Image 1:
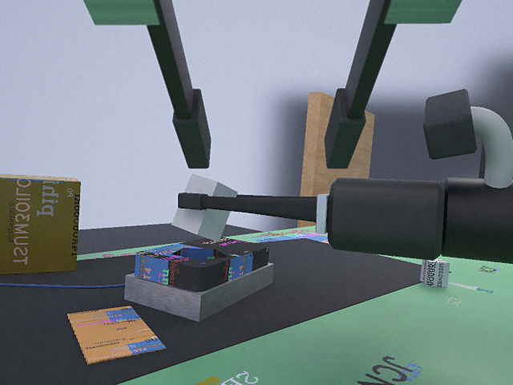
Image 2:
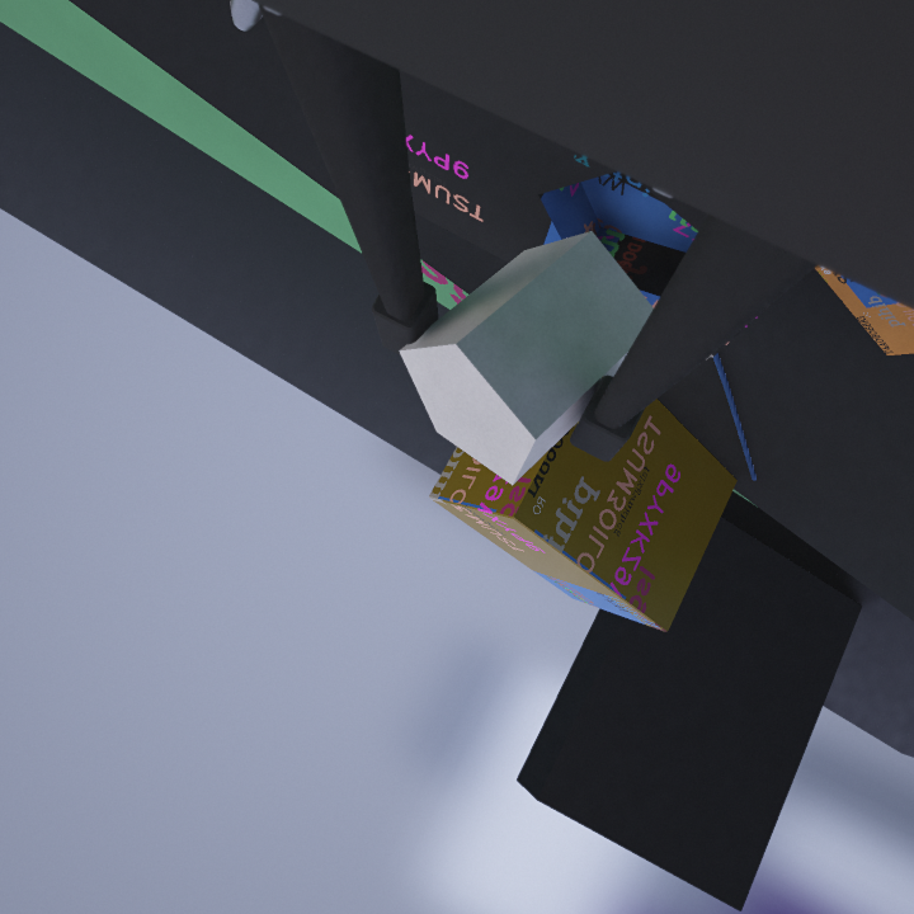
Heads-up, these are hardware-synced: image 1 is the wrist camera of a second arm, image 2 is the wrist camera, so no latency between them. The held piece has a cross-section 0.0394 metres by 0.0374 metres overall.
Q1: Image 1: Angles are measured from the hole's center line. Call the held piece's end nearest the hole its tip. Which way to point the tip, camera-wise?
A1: Away from the camera.

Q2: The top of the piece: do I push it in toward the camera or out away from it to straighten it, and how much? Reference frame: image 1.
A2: In toward the camera, 8 degrees

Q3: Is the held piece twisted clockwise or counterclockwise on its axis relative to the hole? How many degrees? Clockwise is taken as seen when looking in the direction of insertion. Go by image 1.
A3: counterclockwise, 4°

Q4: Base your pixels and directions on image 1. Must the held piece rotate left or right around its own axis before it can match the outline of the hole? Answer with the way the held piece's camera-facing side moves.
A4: left

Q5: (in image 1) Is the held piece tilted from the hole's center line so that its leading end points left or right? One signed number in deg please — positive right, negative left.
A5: -17

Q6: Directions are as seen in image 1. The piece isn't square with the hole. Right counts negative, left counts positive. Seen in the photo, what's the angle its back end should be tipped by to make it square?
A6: 17°

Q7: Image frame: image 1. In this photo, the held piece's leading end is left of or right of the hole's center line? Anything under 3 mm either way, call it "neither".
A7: left

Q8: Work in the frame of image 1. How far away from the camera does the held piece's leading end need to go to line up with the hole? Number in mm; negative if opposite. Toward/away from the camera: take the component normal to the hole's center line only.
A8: -4

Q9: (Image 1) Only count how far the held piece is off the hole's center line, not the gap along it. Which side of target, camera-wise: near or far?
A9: Far.
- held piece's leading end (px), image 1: [194, 232]
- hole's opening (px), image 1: [199, 253]
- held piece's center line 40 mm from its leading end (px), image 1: [213, 186]
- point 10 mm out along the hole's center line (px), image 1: [200, 240]
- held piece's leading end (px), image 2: [588, 303]
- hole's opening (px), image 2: [623, 239]
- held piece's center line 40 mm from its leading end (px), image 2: [473, 405]
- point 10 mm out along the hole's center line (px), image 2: [605, 273]
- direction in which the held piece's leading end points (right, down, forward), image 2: [0.69, -0.63, 0.36]
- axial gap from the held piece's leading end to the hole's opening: 15 mm
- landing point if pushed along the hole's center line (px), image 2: [616, 252]
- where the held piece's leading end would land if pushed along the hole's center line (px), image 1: [193, 252]

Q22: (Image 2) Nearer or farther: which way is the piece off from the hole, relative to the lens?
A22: Farther

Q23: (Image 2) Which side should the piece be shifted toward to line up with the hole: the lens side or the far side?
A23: the lens side

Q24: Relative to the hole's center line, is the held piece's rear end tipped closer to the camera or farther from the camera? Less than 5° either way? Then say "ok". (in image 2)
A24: closer

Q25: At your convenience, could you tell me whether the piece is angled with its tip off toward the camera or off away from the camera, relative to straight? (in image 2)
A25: Away
